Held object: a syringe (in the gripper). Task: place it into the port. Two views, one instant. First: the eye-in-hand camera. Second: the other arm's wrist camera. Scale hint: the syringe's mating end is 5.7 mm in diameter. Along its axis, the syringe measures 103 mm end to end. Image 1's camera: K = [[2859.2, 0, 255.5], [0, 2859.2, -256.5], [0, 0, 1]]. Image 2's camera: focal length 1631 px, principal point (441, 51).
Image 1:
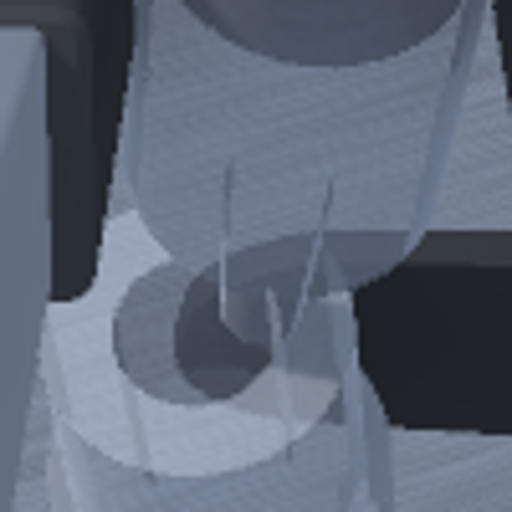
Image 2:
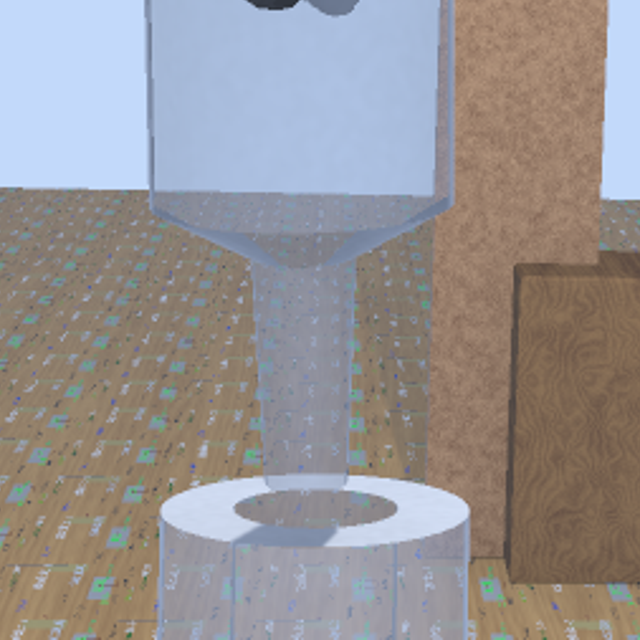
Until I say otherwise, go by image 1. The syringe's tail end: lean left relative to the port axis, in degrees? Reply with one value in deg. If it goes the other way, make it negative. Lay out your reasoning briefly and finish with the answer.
Leading end at (260, 308)
20 mm back along its center line: (290, 110)
If it were straight, that would be at (232, 104)
The difference has a component of 56.8 px right
At about 20.03 px/mm, that's 56.8 / 20.03 = 2.8 mm
Its tail end leans asin(2.8 / 20) = 8° that way, so its leading end points left
=> -8
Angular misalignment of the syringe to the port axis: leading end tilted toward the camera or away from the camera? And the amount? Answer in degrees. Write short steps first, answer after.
If it were straight, the syringe would be seen about 30° from end-on
It's seen about 29° from end-on
Its tail end leans 30 - 29 = 1° toward the camera, so its leading end points away from the camera
=> Away, 1 degree
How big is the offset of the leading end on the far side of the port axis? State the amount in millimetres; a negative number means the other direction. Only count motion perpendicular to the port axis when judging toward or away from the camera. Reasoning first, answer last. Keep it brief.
Image 1: leading end at (260, 308), port at (195, 329)
Image 2: leading end at (306, 480), port at (316, 507)
Let g be the gap along the axis, d the offset away from image 1's camera, and s the offset to the right in image 1
s ≈ 3.7 mm
In image 1 it looks 0.5 mm out along the axis: 0.5 g + 0.87 d - 0.02 s = 0.5
In image 2 it looks 1.5 mm out along the axis: 0.97 g + 0.01 d - 0.23 s = 1.5
Solving: g = 2.4 mm, d = -0.7 mm
=> -0.7
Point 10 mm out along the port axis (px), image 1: (179, 235)
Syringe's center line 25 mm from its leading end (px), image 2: (300, 32)
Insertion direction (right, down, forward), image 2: [-0.02, 1.00, -0.04]
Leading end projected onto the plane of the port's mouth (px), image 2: (305, 523)
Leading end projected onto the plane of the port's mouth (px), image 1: (263, 329)
